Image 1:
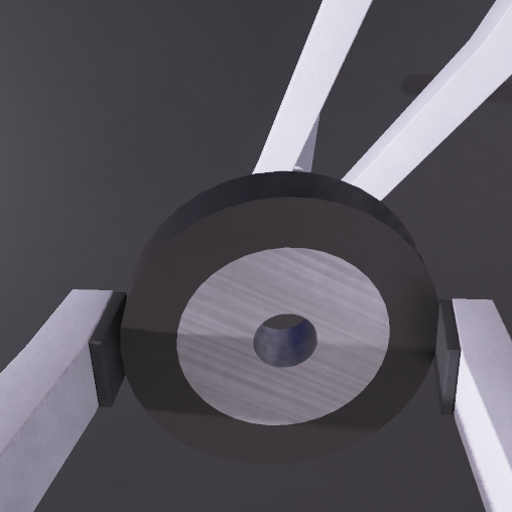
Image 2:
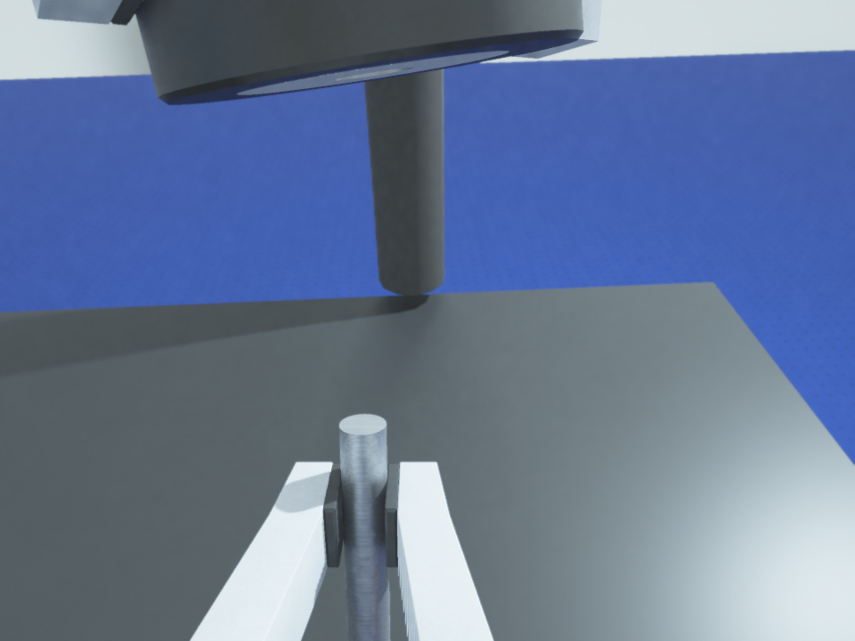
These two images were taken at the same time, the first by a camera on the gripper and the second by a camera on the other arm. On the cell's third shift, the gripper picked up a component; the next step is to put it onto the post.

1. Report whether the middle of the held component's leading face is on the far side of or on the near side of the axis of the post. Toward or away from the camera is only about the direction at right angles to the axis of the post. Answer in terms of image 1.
near side
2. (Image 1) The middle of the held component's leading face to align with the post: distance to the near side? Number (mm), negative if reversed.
-19.4
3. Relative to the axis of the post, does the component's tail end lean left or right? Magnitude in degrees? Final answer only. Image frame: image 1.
9 degrees right
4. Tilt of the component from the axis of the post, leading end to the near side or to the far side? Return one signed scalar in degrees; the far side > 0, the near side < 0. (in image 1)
-1
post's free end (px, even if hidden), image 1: x=279, y=249
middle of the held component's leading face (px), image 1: x=281, y=304
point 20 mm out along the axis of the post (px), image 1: x=272, y=285
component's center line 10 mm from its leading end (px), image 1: x=285, y=335
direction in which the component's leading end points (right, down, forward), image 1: [-0.16, -0.38, 0.91]
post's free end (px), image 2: x=362, y=424
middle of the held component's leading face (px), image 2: x=373, y=74
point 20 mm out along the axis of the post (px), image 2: x=359, y=322
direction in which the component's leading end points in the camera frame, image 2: [0.15, 0.94, 0.32]
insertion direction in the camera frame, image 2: [0.00, 0.96, 0.29]
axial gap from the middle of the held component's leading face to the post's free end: 60.8 mm
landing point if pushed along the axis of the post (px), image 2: x=382, y=476
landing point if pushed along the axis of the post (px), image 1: x=302, y=186
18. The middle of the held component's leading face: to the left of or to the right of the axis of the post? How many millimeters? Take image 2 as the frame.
3.1 mm right
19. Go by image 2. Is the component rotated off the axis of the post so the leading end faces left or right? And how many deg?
9 degrees right
